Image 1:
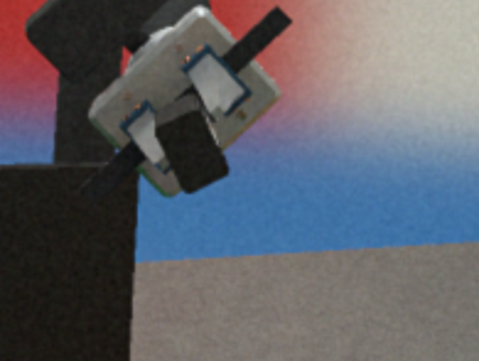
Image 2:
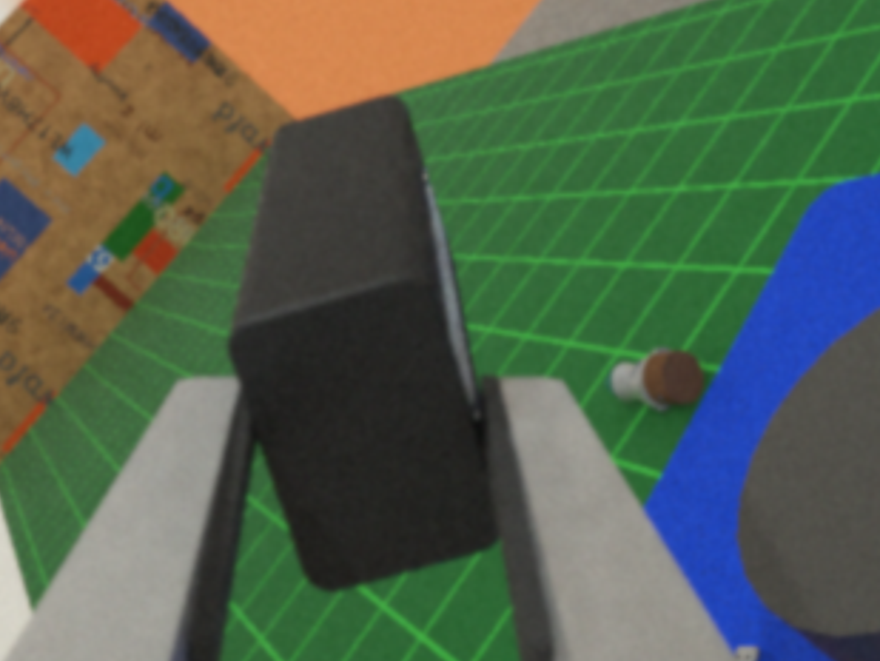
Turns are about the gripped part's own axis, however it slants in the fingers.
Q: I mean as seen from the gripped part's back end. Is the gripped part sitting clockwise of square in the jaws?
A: no
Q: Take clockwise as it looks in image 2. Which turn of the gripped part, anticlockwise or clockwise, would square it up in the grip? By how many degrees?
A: clockwise, 17°
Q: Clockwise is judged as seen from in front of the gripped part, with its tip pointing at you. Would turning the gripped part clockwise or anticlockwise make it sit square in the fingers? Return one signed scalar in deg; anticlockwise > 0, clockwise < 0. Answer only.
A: +17
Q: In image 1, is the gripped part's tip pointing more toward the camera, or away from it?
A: toward
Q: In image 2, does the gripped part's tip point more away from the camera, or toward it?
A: away
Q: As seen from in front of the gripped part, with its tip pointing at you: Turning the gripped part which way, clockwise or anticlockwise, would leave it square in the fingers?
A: anticlockwise
